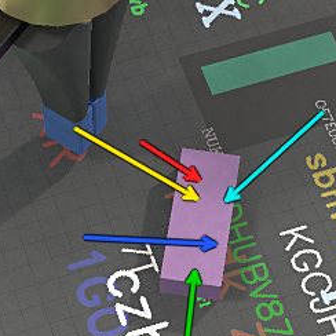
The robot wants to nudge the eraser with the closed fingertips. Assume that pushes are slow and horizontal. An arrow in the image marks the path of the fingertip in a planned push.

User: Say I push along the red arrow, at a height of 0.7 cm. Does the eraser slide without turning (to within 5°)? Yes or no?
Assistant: No
